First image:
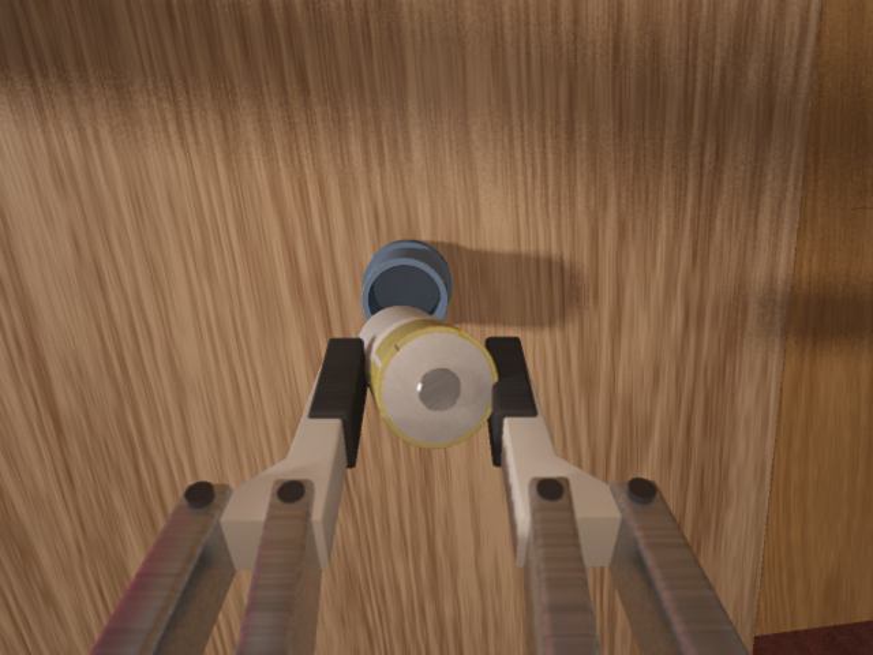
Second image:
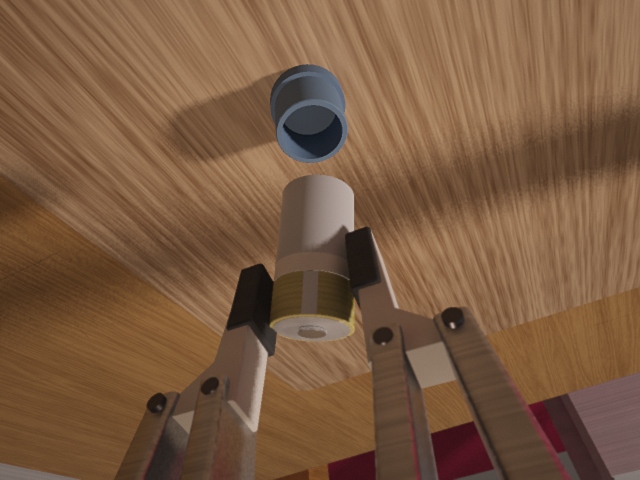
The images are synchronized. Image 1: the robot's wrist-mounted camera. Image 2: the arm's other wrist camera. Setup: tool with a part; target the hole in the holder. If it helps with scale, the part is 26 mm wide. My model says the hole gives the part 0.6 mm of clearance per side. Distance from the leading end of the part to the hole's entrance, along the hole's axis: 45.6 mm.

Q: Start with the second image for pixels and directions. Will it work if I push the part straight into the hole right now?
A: No. Tilt the part's tail end 9° to the right and 13° toward the viewer, pivoting on its tip. Shift the part 1.6 mm to the right and 2.1 mm away from the viewer. Then guide it straight in.
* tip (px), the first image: (400, 349)
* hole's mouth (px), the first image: (404, 301)
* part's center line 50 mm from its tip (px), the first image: (438, 388)
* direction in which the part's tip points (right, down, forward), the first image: [-0.22, -0.12, 0.97]
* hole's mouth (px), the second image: (312, 133)
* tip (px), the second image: (318, 196)
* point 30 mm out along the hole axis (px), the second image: (319, 174)
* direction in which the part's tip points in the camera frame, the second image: [0.04, -0.86, 0.50]
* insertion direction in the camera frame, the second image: [-0.10, -0.71, 0.69]
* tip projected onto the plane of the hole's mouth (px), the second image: (308, 129)
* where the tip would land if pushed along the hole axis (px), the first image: (407, 307)
